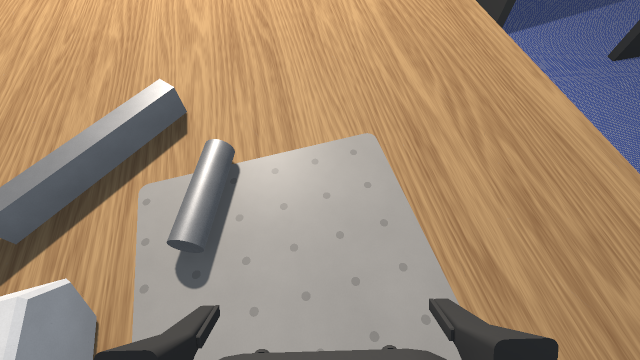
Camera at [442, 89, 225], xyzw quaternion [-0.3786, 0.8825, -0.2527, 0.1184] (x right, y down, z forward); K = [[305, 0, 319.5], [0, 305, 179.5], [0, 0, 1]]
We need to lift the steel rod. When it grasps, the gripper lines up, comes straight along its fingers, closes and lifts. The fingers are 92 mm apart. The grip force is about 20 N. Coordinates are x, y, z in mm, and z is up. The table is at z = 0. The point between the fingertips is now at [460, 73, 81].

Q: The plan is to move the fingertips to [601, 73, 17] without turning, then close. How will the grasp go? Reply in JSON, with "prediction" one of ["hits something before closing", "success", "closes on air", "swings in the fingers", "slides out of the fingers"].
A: {"prediction": "success"}

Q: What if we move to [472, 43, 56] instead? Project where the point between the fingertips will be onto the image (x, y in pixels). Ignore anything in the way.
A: [347, 259]

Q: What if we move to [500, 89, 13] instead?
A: [265, 295]

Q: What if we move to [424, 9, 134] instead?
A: [543, 216]
